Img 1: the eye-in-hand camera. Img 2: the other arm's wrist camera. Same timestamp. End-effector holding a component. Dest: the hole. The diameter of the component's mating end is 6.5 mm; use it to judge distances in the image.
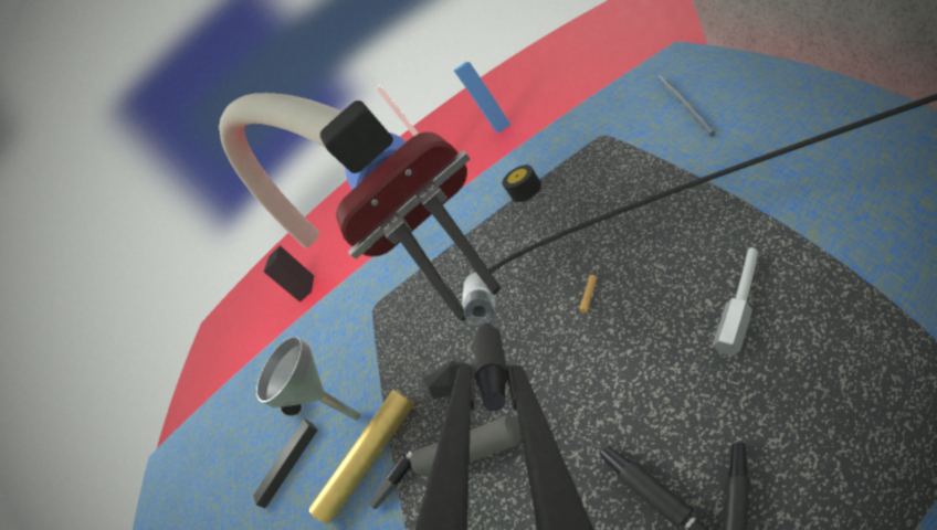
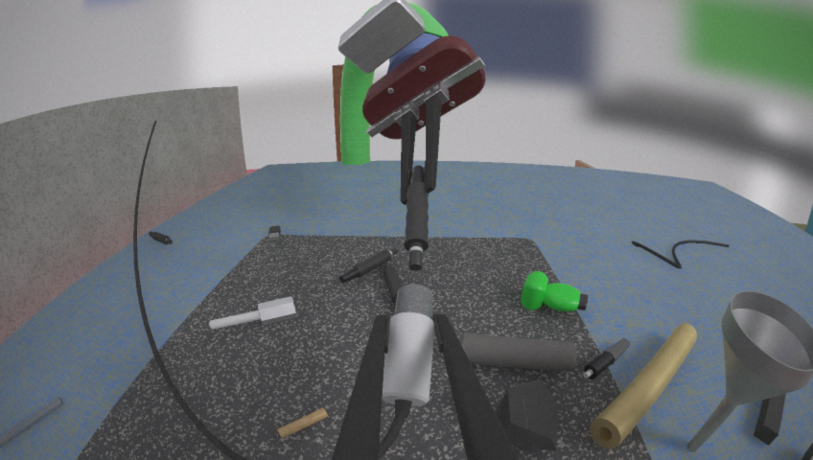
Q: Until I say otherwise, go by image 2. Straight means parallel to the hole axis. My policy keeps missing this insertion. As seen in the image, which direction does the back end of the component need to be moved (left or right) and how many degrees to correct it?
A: Right, 4 degrees
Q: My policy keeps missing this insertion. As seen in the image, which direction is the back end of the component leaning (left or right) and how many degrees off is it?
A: Left, 4 degrees
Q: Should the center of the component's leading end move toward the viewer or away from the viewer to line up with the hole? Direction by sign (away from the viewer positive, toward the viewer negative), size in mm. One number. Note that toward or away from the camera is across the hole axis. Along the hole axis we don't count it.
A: -4.2
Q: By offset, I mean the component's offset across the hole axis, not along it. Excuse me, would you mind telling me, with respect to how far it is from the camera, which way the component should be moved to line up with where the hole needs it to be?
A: Nearer the camera
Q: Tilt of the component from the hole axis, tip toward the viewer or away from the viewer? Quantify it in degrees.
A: Away, 4°
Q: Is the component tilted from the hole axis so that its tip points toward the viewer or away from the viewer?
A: Away
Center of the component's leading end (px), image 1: [486, 329]
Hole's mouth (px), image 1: [478, 312]
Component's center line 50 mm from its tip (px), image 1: [491, 372]
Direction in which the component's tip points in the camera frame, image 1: [0.01, -0.15, 0.99]
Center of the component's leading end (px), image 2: [415, 267]
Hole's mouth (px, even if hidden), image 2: [415, 293]
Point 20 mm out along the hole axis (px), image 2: [419, 257]
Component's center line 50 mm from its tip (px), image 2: [417, 194]
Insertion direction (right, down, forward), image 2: [-0.11, 0.73, -0.67]
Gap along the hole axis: 17.1 mm
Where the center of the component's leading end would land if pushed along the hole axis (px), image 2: [412, 297]
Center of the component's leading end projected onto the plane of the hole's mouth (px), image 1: [485, 316]
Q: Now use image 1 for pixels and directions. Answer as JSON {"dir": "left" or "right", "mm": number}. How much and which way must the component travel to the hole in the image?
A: {"dir": "left", "mm": 3.6}
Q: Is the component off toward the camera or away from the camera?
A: away from the camera
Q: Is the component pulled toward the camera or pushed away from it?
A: pushed
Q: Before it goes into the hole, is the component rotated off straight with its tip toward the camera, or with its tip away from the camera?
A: It's rotated with its tip away from the camera.
